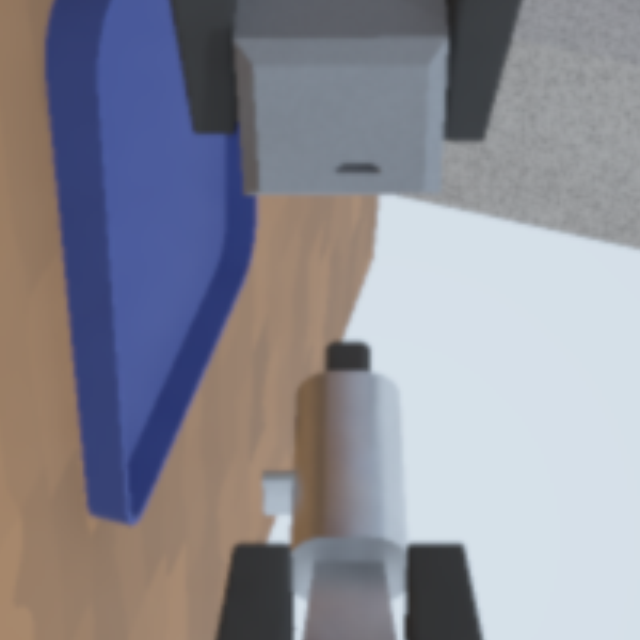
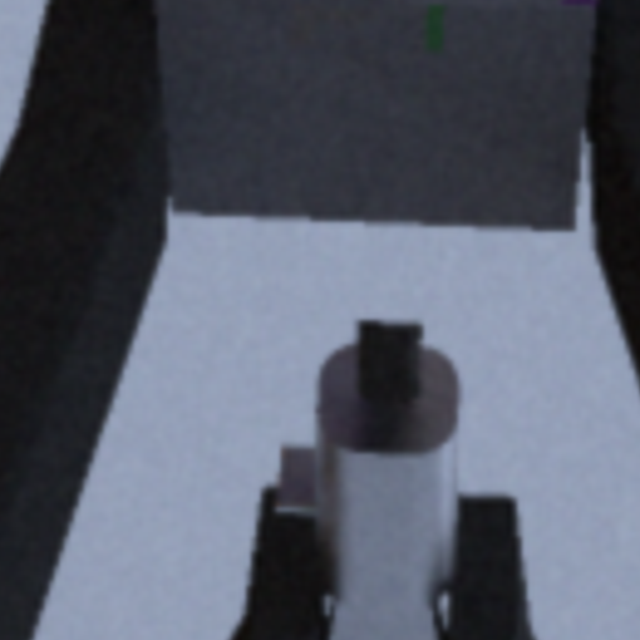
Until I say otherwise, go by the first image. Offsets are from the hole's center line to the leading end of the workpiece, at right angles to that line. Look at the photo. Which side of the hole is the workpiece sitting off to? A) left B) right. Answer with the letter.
A

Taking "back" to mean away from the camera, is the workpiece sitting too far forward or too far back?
too far forward
